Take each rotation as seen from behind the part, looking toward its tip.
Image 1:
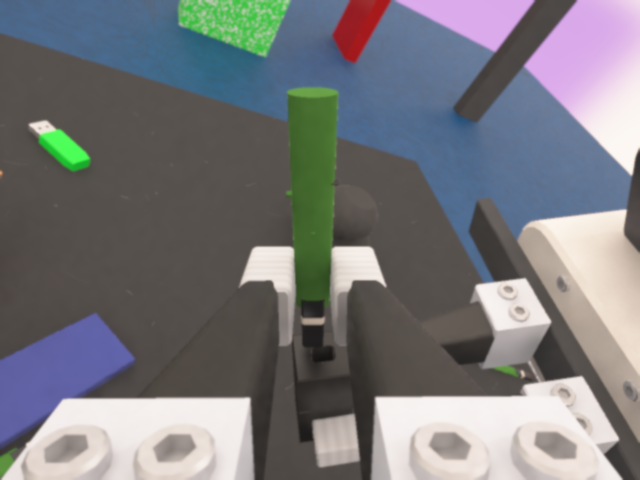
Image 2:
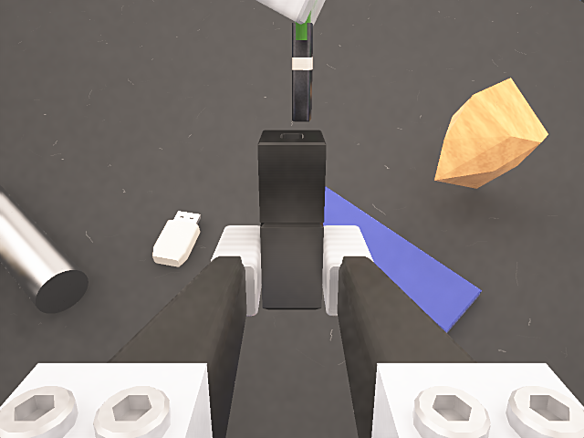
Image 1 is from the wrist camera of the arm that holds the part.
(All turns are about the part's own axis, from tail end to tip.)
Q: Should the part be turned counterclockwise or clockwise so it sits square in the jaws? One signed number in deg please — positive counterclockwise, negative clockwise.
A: 0
